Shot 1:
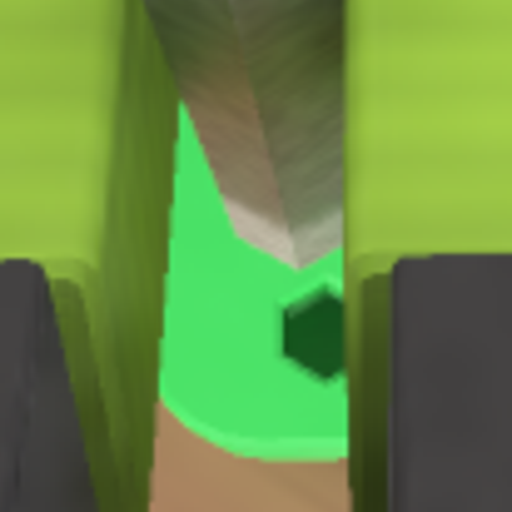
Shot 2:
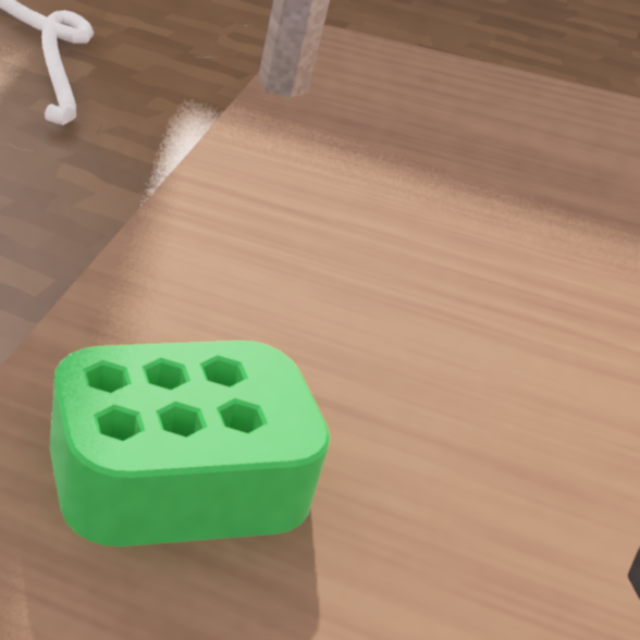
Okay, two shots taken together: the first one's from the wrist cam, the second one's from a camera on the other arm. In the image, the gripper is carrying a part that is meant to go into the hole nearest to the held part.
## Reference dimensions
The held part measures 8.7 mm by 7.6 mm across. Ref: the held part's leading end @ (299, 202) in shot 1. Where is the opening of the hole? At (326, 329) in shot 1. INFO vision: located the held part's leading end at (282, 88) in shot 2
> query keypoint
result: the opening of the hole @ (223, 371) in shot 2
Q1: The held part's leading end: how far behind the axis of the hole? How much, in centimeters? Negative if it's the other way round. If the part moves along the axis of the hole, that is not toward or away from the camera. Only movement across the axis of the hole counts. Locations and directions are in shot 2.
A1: -0.1
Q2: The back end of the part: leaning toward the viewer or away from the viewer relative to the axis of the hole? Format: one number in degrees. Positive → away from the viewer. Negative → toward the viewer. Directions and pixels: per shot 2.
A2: -1.3
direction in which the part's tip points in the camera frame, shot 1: [-0.06, 0.25, 0.97]
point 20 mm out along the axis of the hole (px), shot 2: (239, 291)
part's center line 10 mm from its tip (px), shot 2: (294, 31)
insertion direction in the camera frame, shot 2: [-0.09, 0.80, 0.59]
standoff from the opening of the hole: 6.2 cm
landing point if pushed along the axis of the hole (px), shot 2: (224, 373)
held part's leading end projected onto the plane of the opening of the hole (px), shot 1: (326, 322)
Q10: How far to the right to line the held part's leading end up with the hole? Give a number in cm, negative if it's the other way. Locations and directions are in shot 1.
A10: 0.0
